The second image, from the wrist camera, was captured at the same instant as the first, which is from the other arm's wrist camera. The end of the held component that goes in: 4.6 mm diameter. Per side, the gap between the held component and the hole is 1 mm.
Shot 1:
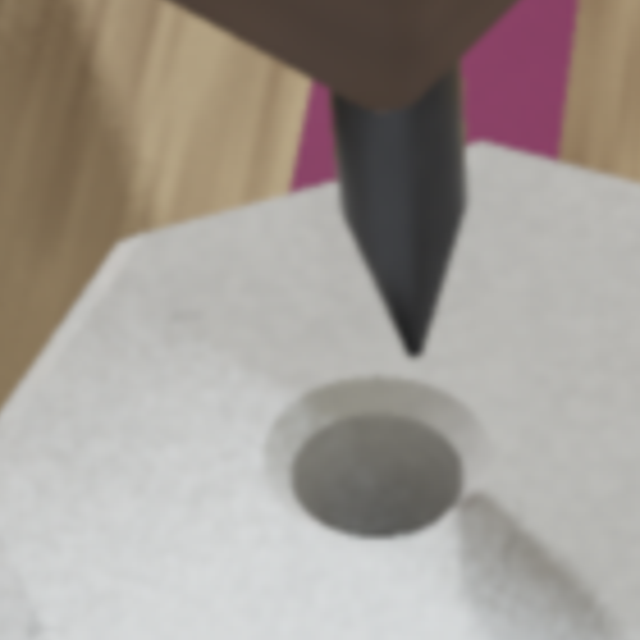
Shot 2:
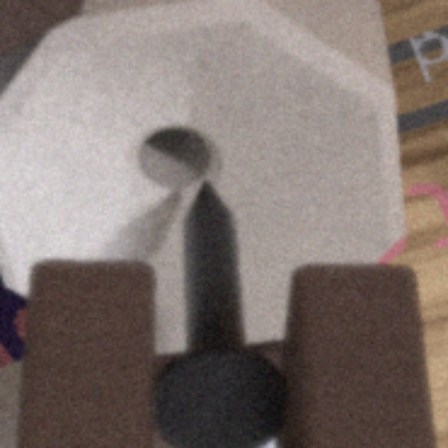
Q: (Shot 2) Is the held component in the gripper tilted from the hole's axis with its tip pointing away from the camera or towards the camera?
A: Away
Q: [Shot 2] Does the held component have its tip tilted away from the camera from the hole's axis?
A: Yes
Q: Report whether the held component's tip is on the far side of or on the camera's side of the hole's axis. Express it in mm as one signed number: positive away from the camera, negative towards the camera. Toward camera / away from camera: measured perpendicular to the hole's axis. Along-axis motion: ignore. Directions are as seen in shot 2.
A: 0
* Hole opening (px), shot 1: x=377, y=456
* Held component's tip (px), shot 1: x=414, y=352
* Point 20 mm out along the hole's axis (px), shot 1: x=379, y=15
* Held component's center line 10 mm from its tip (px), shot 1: x=398, y=128
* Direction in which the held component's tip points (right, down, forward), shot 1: [0.07, 0.67, 0.74]
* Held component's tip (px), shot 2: x=206, y=183
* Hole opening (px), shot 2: x=174, y=165
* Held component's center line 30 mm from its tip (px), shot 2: x=219, y=399
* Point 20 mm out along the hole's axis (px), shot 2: x=174, y=313
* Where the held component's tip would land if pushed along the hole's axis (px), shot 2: x=206, y=164
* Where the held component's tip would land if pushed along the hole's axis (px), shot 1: x=413, y=409
